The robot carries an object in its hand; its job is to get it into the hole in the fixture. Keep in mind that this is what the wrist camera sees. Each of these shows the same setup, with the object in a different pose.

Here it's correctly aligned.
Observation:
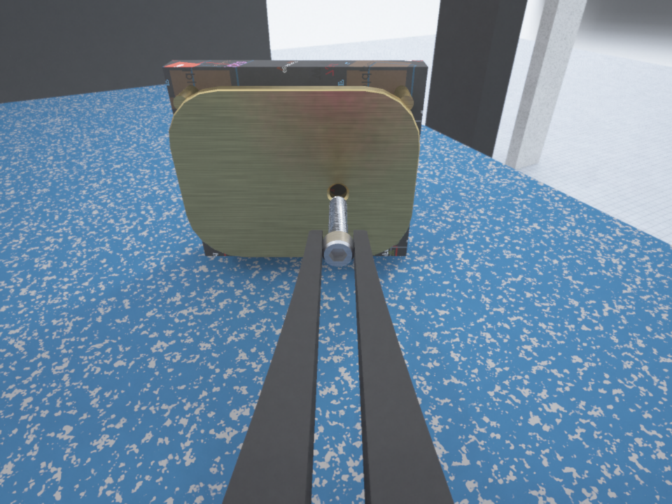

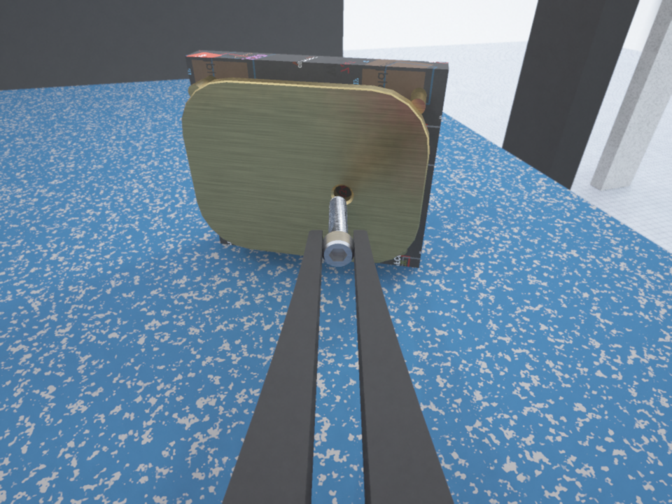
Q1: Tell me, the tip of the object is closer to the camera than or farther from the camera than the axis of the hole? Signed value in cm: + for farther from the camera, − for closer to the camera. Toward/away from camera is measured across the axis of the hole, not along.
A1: 0.19

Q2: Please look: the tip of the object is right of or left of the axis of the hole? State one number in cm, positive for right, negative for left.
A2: -0.02

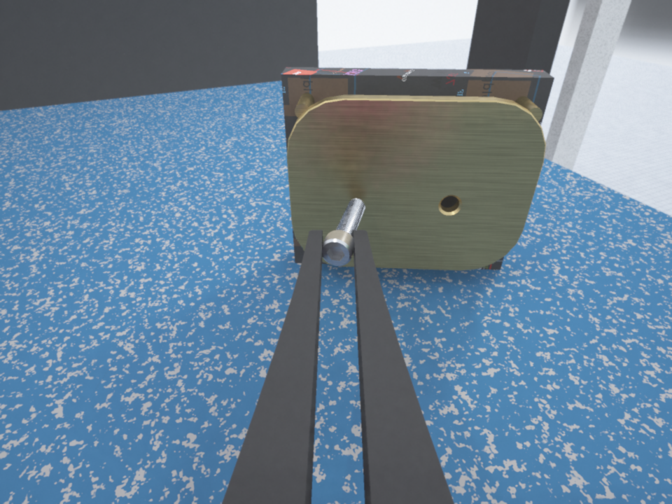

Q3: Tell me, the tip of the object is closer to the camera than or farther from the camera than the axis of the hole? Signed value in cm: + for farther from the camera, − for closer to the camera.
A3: -0.82

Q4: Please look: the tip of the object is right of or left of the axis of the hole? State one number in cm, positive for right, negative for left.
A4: -3.15

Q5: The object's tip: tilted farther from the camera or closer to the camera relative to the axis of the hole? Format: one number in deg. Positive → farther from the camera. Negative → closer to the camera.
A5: 3

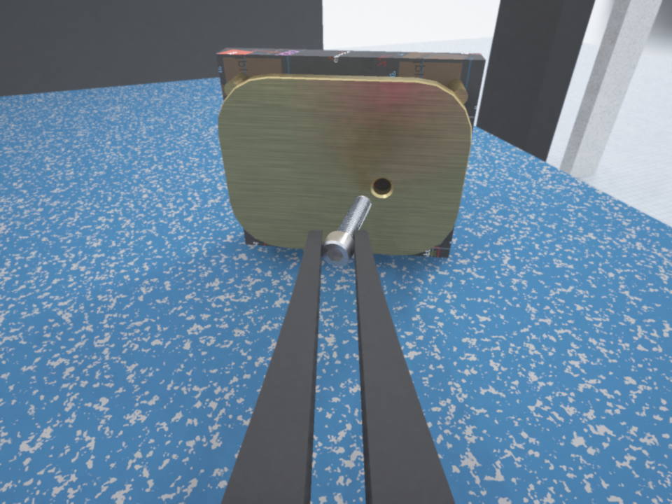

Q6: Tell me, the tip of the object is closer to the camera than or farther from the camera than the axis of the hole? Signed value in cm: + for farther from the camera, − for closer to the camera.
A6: 0.28

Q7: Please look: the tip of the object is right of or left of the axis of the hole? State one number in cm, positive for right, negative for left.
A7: -0.59

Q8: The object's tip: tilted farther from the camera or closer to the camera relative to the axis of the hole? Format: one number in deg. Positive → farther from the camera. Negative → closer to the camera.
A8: -3

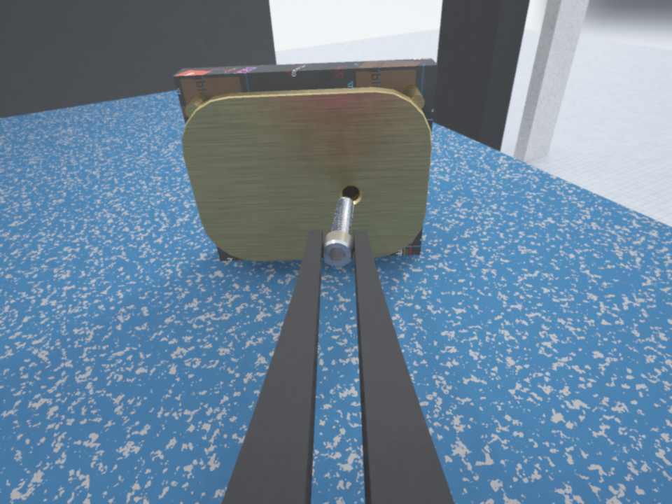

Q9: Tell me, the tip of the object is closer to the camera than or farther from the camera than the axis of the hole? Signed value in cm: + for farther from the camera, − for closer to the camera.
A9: -0.04

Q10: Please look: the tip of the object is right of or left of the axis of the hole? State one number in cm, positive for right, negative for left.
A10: -0.20

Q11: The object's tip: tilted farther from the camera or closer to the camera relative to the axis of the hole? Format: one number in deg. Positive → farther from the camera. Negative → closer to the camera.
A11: 1

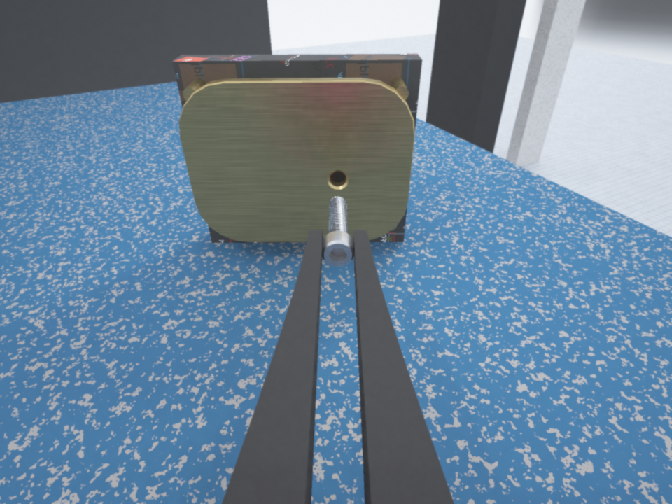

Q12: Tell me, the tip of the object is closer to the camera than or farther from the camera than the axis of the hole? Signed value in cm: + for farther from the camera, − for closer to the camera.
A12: -0.01

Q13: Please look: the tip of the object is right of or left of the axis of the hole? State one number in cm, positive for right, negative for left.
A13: 0.00

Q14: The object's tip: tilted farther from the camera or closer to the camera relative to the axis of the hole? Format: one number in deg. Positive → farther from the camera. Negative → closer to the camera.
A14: 0

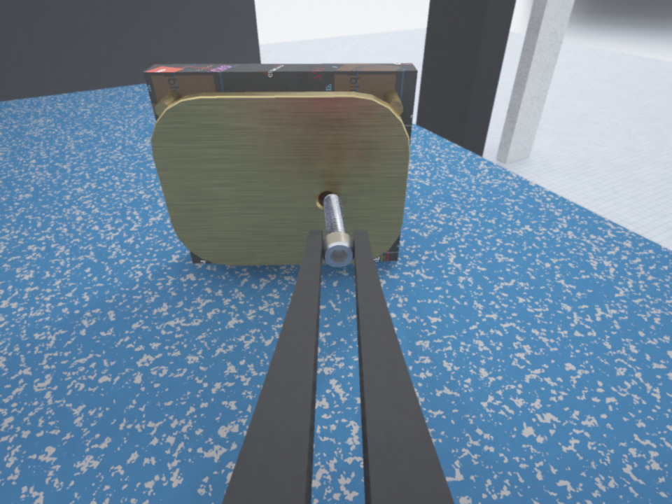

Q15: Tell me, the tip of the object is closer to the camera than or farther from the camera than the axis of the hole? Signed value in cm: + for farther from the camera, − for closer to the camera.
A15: -0.15

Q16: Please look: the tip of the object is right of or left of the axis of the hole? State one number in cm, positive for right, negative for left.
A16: 0.17

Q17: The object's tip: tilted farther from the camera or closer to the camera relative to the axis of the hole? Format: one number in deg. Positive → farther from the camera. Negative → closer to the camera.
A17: -2

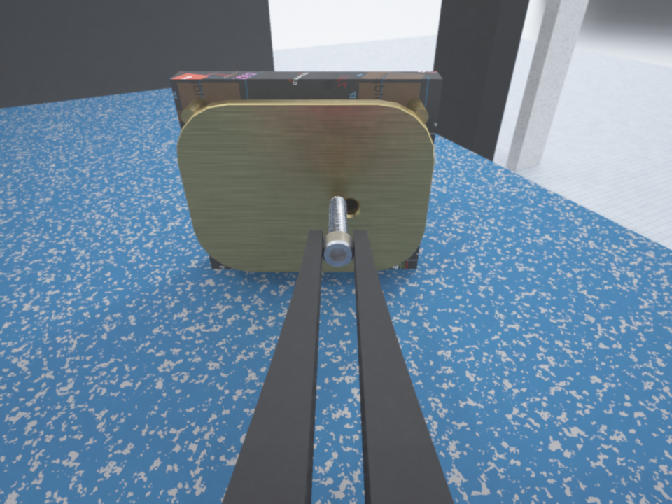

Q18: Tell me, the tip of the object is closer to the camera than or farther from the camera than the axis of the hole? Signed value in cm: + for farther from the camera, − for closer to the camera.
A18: -0.25

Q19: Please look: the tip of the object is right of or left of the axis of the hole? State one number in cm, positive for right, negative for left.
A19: -0.40

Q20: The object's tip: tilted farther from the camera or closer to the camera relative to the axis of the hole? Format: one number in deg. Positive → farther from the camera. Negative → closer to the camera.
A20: 0
